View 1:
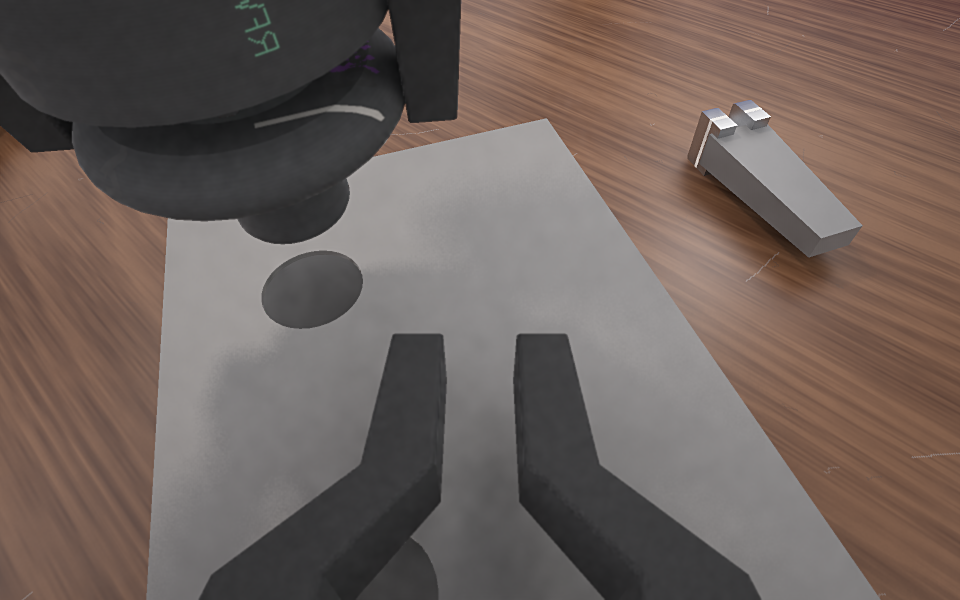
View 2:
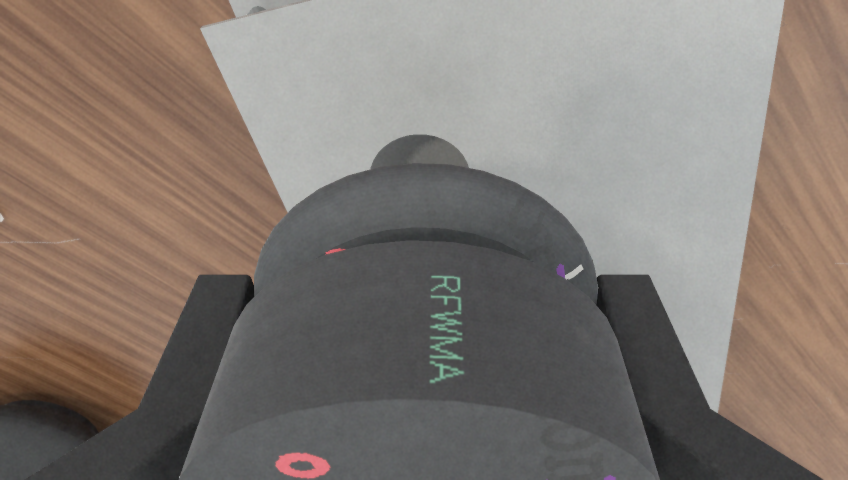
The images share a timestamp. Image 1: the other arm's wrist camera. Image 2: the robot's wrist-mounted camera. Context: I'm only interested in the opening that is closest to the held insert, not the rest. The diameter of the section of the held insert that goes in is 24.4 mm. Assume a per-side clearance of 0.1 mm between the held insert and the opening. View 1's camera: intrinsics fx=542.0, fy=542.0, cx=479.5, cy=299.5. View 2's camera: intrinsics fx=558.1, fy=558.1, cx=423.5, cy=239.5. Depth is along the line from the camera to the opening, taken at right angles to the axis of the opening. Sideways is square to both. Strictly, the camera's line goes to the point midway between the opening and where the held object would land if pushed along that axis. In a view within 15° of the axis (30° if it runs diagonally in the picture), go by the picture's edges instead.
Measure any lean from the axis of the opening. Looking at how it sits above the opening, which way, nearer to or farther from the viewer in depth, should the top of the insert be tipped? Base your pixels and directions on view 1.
Away from the viewer
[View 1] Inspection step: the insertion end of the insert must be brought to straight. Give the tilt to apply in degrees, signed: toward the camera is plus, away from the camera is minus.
2°
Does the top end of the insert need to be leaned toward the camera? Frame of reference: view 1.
No
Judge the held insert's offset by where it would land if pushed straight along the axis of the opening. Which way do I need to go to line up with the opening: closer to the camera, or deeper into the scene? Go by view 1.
Closer to the camera.
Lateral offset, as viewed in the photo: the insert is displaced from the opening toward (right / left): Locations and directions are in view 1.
Right
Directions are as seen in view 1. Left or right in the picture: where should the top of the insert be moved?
Right
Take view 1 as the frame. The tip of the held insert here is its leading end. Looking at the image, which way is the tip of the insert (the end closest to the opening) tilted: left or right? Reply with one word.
right
